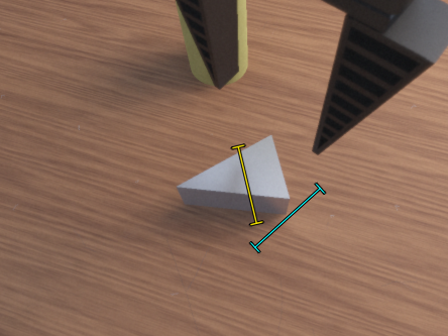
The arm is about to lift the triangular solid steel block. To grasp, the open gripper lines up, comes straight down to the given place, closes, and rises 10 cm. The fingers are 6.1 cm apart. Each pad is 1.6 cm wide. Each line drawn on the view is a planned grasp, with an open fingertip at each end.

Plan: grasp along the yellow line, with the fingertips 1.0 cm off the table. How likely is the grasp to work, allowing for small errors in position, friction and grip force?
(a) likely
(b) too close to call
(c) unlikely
a
